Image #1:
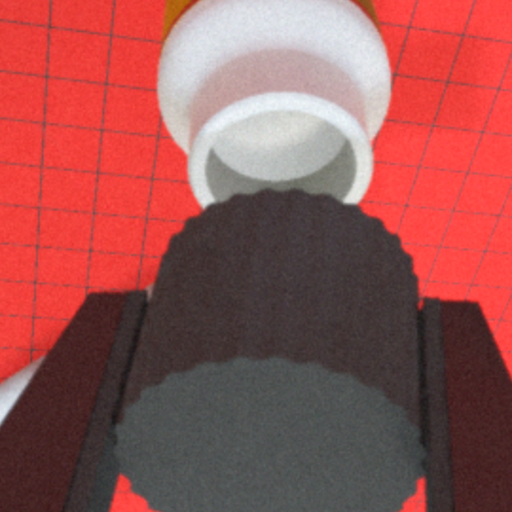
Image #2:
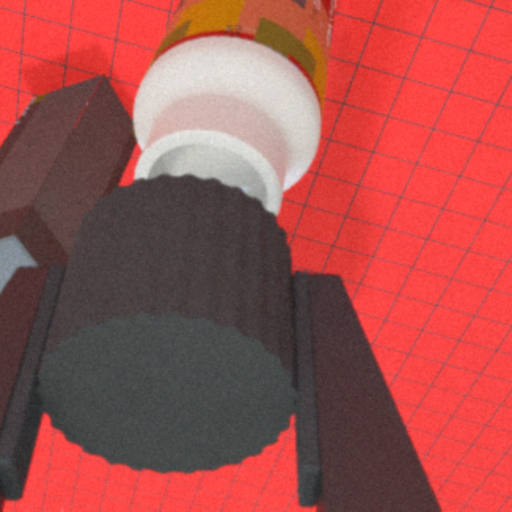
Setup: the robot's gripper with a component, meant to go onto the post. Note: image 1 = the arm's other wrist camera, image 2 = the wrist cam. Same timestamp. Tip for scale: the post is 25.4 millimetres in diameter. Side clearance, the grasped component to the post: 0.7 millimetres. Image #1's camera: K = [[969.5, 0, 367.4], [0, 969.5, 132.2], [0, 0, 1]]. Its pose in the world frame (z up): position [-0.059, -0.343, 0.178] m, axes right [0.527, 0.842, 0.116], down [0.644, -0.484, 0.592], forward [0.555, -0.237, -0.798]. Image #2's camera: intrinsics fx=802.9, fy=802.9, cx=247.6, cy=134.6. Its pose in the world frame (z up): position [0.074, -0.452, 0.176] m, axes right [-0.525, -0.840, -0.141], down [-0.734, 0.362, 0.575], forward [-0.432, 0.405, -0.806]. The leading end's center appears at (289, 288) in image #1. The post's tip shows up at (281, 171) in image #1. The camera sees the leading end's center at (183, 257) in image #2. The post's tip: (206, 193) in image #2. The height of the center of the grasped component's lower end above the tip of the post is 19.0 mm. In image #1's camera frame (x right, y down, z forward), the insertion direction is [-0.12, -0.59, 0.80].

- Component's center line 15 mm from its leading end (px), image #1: (278, 385)
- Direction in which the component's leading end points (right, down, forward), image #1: [0.01, -0.59, 0.81]
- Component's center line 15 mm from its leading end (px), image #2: (174, 338)
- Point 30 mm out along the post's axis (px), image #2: (167, 329)
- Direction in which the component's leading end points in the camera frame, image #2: [0.01, -0.59, 0.81]
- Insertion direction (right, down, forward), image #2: [0.14, -0.58, 0.81]
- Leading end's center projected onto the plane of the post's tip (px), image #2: (206, 178)
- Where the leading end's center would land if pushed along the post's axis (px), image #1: (282, 189)
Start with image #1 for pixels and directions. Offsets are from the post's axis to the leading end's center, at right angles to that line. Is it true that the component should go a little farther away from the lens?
No
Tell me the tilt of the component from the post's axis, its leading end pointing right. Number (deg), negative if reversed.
+7.4
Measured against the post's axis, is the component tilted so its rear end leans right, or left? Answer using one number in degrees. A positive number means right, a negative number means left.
-7.4
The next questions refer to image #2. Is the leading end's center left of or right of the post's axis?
Left
